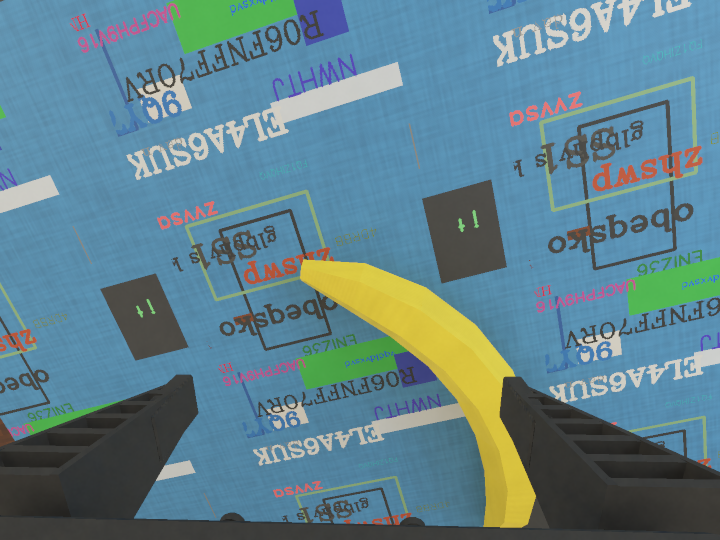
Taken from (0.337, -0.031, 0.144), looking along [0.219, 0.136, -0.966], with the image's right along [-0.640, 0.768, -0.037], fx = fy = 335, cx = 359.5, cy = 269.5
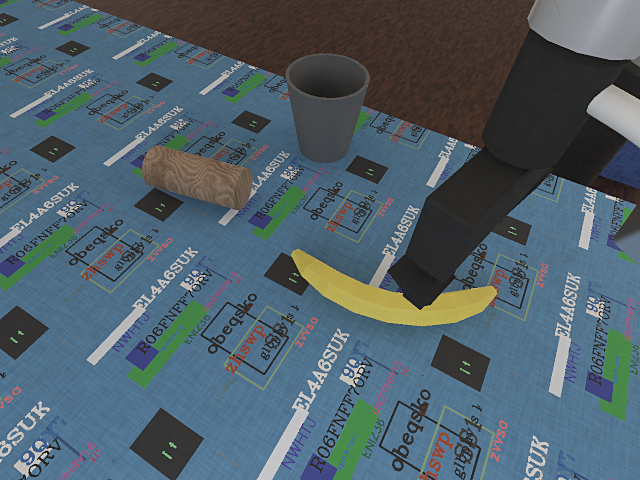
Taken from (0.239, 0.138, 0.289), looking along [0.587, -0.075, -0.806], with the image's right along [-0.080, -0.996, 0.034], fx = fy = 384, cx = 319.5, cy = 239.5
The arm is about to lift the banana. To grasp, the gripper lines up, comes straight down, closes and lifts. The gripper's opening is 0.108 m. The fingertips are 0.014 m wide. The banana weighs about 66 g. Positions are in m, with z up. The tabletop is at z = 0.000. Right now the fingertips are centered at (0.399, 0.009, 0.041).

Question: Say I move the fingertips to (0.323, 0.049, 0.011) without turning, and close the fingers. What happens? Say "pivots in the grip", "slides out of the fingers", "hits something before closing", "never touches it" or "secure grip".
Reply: hits something before closing

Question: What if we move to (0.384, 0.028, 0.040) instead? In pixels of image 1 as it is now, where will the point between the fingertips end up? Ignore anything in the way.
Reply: (414, 397)

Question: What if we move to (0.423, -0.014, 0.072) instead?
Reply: (216, 476)
